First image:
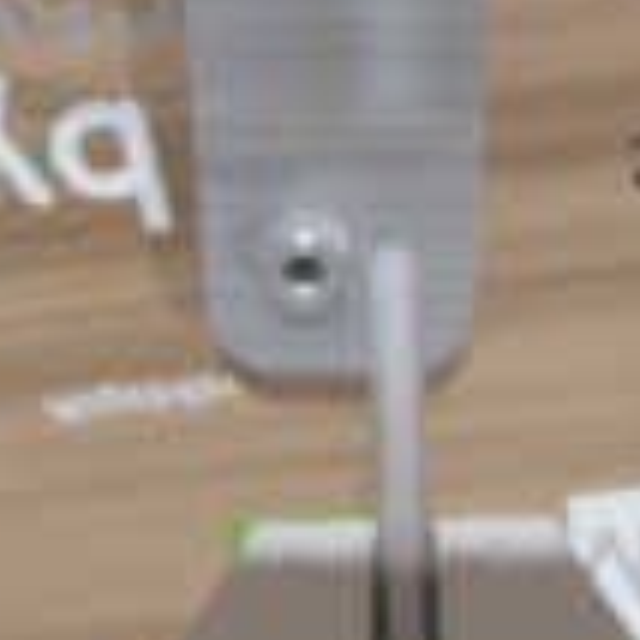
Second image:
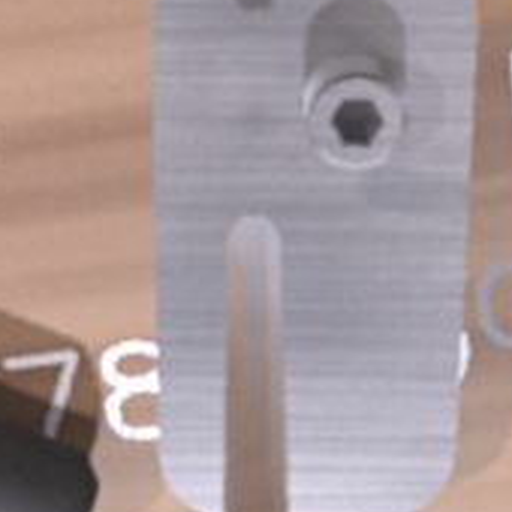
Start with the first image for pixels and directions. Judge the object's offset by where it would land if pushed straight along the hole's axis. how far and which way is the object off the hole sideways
8 mm right
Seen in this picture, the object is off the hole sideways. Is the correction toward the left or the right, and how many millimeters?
Toward the left, 8 mm
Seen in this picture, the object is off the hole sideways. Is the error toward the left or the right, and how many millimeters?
Toward the right, 8 mm
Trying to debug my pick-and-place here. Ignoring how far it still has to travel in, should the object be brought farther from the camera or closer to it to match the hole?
Farther
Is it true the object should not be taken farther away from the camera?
No
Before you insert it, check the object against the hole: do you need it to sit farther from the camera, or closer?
Farther
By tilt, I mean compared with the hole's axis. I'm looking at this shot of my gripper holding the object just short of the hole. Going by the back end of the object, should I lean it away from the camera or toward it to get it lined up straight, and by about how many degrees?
Away from the camera, 6°
